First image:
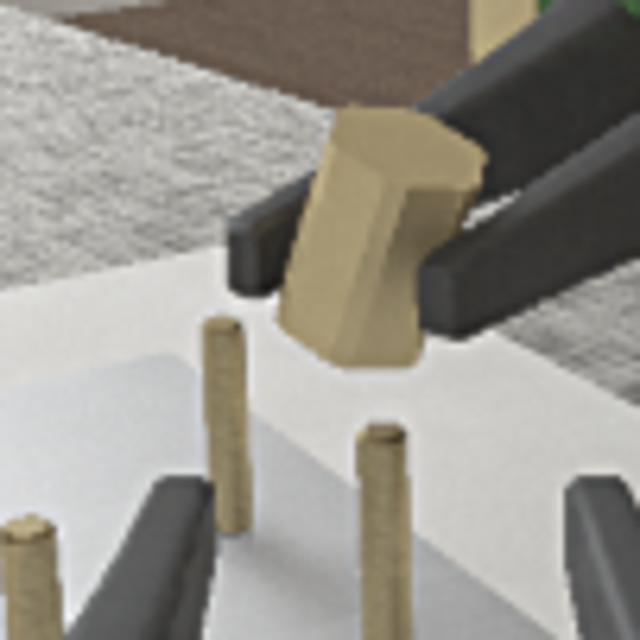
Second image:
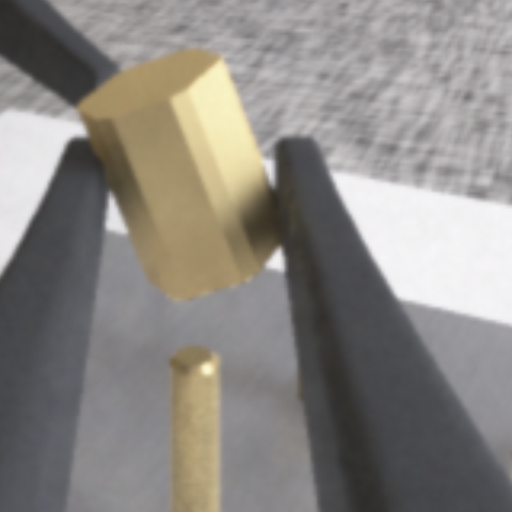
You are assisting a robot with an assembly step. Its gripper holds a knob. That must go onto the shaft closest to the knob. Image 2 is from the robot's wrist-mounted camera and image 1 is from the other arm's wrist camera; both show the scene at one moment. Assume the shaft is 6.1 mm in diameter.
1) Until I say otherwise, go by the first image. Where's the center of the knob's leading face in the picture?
[350, 326]
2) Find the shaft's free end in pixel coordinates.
[381, 428]
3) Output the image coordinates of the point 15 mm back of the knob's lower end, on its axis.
[386, 212]
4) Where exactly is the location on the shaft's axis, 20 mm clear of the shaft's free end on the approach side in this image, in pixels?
[376, 257]
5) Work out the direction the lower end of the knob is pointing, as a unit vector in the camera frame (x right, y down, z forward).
[-0.27, 0.86, 0.43]
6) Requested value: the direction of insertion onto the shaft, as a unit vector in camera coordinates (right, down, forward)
[0.03, 0.97, 0.26]
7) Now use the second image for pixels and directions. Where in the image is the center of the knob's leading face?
[219, 257]
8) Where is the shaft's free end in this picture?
[194, 355]
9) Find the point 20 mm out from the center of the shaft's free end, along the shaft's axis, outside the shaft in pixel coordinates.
[194, 198]
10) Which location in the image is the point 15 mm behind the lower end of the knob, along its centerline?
[174, 144]
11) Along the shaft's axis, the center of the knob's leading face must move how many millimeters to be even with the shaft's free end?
11.9 mm
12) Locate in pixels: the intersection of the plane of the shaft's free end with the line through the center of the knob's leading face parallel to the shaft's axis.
[218, 349]
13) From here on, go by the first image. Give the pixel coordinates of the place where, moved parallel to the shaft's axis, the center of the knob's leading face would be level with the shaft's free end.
[353, 427]
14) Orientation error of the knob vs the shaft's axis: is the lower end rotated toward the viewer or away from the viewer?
Away
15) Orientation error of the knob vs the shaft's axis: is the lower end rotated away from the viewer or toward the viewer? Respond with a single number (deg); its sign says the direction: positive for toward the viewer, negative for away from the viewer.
-12
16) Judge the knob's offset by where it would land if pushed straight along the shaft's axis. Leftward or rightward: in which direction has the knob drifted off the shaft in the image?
Leftward
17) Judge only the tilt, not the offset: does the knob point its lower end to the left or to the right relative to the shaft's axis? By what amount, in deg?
17° left
